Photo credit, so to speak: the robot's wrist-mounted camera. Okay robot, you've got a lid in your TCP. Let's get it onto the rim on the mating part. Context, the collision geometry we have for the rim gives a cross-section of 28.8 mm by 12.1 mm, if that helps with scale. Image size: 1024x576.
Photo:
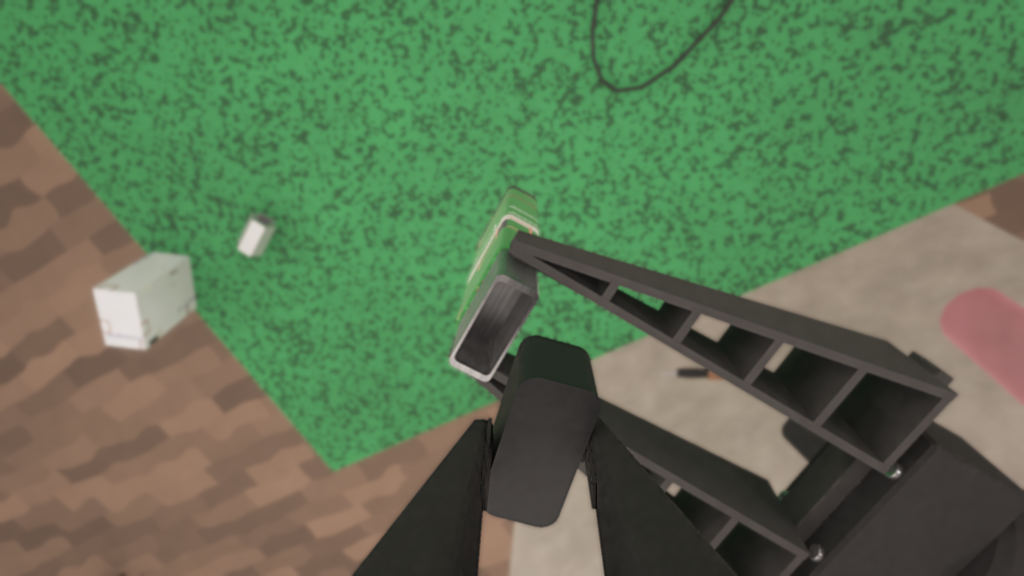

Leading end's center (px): (537, 404)
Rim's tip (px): (493, 329)
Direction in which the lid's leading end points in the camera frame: [0.02, -0.33, 0.94]
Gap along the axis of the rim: 2.2 cm
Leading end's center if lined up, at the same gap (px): (487, 369)
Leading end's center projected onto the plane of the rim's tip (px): (536, 360)
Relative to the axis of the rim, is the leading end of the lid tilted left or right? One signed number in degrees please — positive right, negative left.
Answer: 0
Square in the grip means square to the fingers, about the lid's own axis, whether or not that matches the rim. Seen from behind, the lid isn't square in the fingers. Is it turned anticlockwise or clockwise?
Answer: clockwise
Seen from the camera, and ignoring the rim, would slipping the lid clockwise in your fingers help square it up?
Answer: No
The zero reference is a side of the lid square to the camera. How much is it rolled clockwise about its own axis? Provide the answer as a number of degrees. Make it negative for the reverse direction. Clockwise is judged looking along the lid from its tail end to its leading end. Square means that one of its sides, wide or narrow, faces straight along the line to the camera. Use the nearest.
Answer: 18
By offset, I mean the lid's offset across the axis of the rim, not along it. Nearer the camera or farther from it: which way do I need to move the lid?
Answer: Nearer the camera.
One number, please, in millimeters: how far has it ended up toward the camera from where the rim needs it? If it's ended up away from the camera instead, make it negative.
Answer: -8 mm
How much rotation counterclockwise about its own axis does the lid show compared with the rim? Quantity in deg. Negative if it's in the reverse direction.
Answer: 13
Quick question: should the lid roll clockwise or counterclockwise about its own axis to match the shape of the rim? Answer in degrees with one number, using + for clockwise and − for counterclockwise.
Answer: 13
